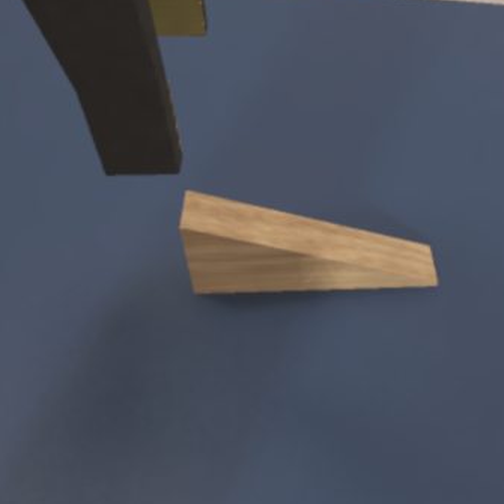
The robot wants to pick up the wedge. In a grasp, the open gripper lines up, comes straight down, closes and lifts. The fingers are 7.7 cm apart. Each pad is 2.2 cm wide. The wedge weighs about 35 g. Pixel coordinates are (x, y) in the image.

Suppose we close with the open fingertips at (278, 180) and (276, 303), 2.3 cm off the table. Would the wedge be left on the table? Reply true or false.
false
